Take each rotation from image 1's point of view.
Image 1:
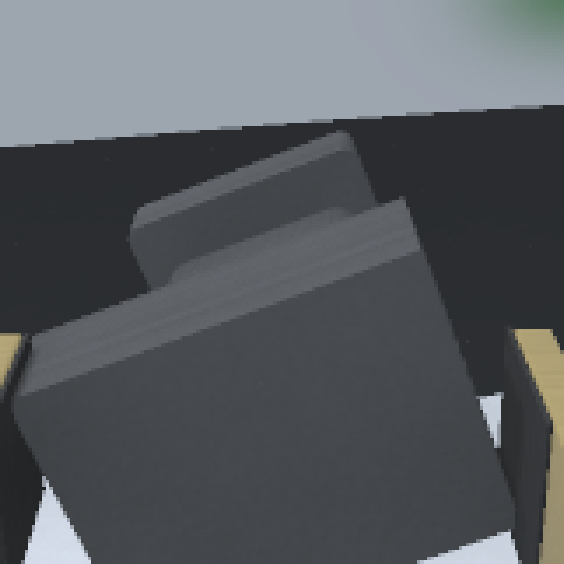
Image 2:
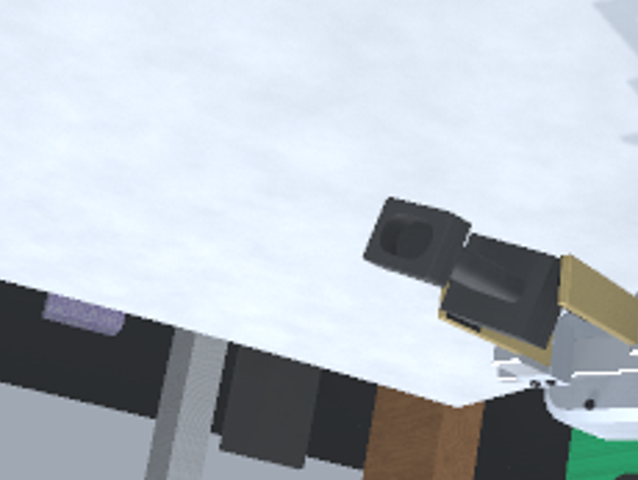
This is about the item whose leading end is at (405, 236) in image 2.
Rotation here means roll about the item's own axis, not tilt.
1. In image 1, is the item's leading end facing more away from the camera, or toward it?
Away
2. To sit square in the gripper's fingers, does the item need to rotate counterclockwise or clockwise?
Clockwise
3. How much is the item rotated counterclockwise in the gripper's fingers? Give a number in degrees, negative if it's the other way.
21
